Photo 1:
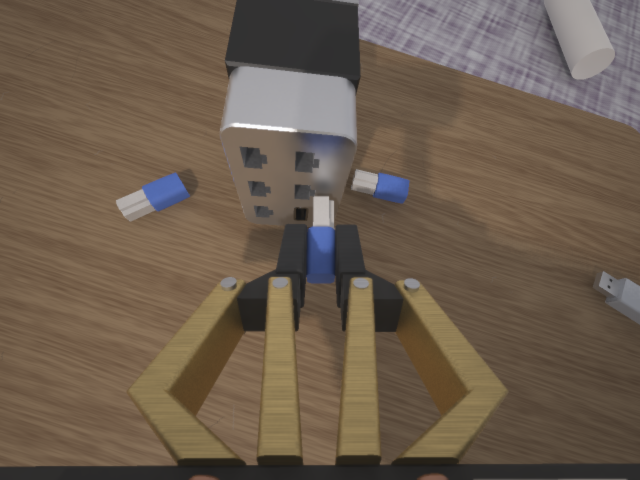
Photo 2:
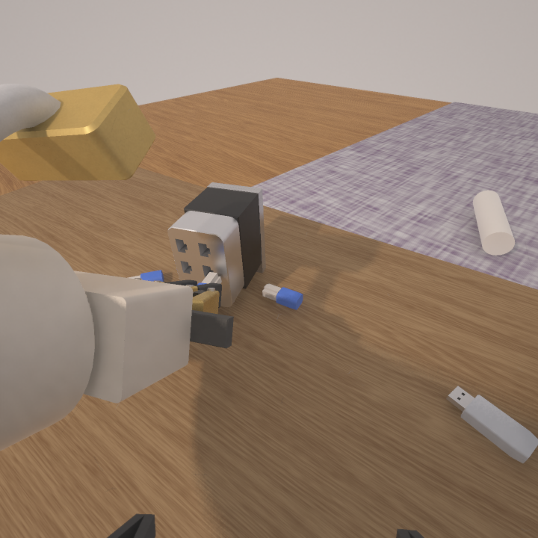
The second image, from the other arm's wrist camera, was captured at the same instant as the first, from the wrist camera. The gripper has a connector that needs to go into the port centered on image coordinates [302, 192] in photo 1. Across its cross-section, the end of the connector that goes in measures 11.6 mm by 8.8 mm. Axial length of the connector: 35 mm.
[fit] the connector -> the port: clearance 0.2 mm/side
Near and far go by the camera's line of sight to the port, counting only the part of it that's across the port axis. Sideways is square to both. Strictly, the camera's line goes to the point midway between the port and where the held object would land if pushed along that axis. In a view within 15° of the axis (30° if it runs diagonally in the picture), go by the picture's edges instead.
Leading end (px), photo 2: (215, 278)
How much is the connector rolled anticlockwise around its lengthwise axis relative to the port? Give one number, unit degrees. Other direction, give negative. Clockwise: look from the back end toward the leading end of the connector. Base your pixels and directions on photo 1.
5
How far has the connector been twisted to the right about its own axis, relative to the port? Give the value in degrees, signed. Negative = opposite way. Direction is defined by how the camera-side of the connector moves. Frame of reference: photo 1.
-5
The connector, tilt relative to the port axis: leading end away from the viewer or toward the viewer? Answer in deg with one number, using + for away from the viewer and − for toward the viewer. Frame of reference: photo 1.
1
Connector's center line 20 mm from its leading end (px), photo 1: (321, 244)
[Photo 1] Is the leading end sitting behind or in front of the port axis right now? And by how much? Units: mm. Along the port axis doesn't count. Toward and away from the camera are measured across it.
1.5 mm behind
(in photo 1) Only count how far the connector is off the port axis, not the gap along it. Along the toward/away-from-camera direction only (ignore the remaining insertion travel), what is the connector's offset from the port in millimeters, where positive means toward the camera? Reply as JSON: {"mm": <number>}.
{"mm": -1.5}
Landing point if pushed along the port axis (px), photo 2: (217, 275)
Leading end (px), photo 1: (321, 203)
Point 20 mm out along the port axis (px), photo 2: (194, 287)
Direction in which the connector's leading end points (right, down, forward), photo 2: [0.32, -0.58, 0.75]
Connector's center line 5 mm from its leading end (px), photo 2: (212, 282)
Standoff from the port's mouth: 4.2 mm
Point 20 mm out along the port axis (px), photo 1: (300, 233)
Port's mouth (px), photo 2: (207, 271)
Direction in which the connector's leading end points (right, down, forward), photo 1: [0.00, -0.93, 0.38]
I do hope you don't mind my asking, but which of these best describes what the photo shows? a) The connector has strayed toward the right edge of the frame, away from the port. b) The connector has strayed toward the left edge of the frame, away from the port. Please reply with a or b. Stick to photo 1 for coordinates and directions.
a
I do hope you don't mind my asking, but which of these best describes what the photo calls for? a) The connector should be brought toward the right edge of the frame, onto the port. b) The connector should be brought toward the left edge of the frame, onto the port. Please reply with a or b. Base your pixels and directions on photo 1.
b
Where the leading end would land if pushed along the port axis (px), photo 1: (321, 195)
